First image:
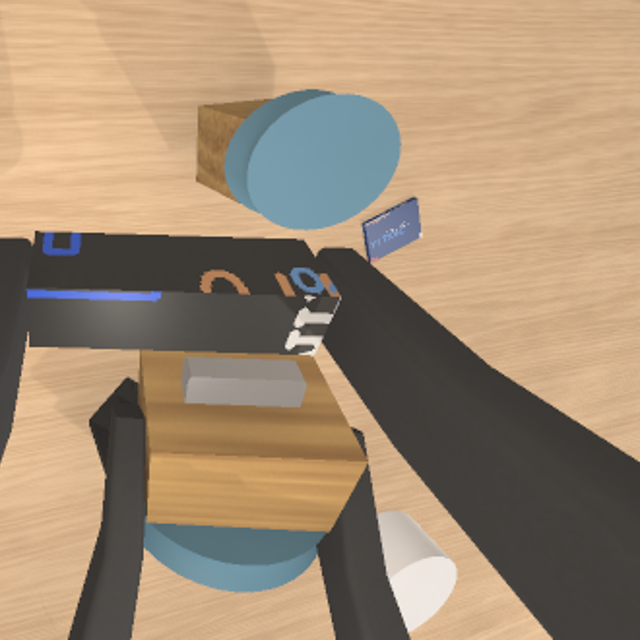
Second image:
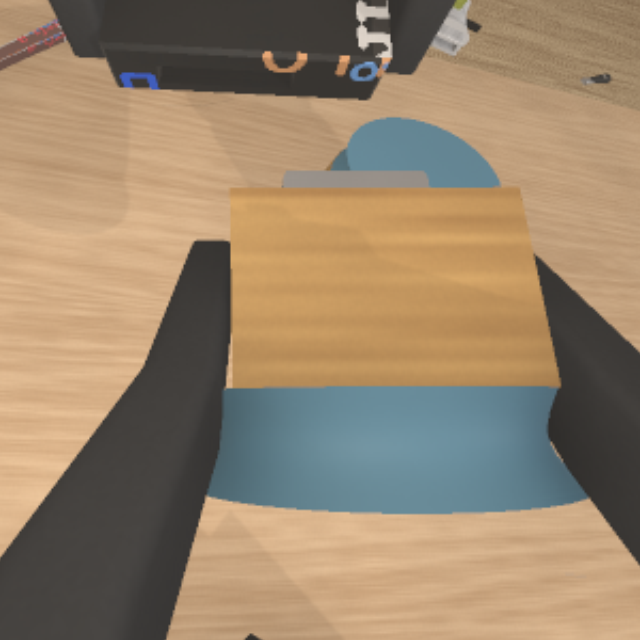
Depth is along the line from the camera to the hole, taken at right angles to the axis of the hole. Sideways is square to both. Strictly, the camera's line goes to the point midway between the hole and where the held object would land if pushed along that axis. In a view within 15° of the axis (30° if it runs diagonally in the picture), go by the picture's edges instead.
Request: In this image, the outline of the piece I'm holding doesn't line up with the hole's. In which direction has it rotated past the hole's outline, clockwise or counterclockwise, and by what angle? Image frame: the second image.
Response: Counterclockwise, 2°.

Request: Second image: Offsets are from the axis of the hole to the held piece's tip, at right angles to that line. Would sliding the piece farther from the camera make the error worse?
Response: Yes

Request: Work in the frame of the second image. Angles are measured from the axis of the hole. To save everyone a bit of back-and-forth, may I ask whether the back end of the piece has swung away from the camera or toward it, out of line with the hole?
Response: Toward

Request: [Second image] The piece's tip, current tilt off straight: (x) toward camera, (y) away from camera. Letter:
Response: y

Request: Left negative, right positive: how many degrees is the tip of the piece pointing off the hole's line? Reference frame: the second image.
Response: -3°

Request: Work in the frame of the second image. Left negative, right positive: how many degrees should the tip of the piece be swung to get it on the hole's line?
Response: 3°

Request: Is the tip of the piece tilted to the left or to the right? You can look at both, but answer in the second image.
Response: The tip is tilted to the left.

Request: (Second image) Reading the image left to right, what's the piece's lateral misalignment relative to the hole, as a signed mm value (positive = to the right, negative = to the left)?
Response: +25.7 mm

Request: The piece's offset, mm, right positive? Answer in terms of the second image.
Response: 25.7 mm

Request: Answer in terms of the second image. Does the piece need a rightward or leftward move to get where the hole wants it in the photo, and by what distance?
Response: Leftward, 25.7 mm
